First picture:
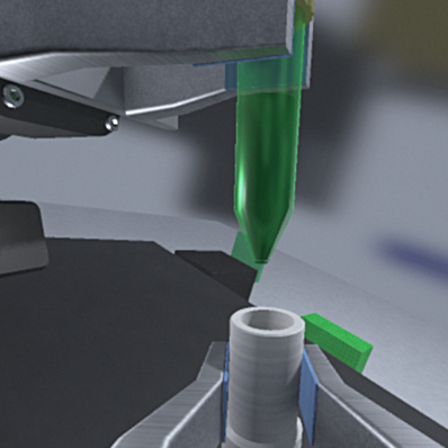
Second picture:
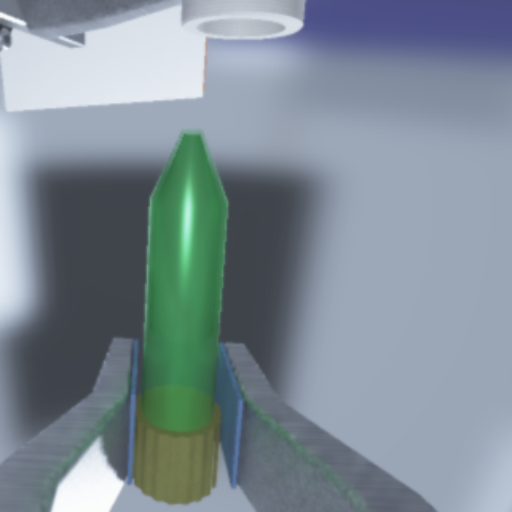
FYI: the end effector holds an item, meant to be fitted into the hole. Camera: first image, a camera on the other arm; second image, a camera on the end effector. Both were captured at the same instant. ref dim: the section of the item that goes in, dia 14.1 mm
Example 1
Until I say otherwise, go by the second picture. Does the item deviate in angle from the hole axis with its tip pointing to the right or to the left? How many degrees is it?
0°
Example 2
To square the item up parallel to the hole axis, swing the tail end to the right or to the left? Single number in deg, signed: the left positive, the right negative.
0
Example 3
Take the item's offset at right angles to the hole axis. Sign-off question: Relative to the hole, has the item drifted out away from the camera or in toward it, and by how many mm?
In toward the camera, 1.4 mm
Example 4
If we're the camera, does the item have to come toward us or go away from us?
away from us
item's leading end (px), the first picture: (261,262)
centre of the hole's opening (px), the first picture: (267,319)
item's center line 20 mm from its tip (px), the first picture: (265,179)
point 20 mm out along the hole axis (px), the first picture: (270,248)
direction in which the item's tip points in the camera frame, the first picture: [-0.03, 0.98, 0.20]
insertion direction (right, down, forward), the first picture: [-0.03, 0.98, 0.20]
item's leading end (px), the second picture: (192,129)
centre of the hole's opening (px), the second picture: (240,28)
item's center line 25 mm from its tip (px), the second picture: (185,265)
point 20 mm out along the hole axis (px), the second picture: (231,145)
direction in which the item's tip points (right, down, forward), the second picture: [0.04, -0.99, -0.16]
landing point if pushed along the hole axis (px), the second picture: (198,26)
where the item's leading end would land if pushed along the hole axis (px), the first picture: (258,328)
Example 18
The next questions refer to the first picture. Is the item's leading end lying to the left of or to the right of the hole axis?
left
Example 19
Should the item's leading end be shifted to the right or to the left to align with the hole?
right
